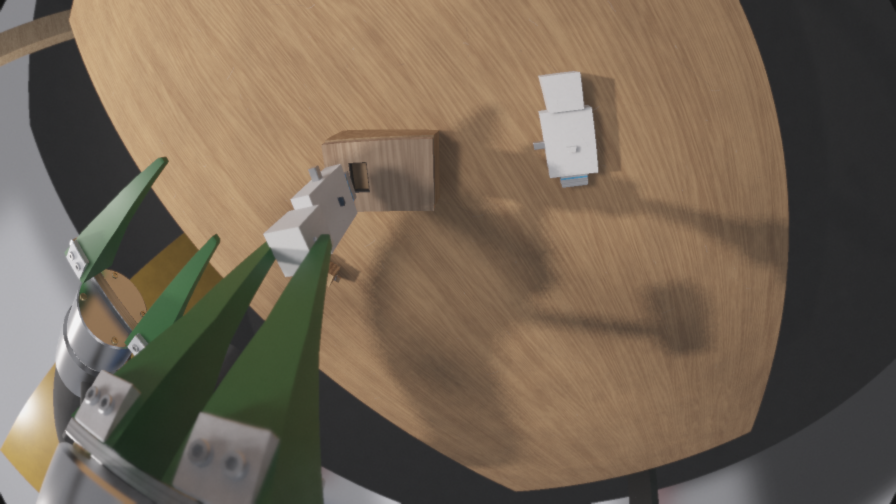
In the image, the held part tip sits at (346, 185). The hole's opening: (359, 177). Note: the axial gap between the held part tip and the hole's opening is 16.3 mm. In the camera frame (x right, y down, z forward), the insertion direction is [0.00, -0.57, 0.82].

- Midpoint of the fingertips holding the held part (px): (302, 238)
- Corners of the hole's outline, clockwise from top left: (349, 163), (365, 163), (368, 191), (353, 192)
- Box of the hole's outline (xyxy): [349, 163, 368, 192]
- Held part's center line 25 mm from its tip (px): (329, 205)
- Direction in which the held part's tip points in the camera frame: [0.07, -0.57, 0.82]
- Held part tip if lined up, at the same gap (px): (351, 188)
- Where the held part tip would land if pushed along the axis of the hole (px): (354, 174)
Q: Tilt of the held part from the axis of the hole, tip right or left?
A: Right
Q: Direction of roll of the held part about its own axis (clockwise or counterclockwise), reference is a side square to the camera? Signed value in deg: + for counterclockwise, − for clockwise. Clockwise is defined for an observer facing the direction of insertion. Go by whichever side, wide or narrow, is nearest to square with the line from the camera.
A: -33
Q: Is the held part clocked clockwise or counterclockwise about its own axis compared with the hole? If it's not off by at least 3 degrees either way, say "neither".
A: Counterclockwise
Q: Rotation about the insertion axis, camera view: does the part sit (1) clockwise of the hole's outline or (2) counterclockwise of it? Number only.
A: 2
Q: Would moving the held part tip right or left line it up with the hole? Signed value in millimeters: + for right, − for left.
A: 3
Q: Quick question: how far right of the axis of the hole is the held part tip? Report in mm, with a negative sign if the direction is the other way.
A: -3
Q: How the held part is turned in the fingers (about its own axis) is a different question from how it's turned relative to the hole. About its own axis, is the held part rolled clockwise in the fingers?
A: No
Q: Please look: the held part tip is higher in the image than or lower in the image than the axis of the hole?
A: Higher
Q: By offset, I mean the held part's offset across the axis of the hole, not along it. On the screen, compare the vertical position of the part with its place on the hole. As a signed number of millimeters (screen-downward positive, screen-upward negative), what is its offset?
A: -2 mm
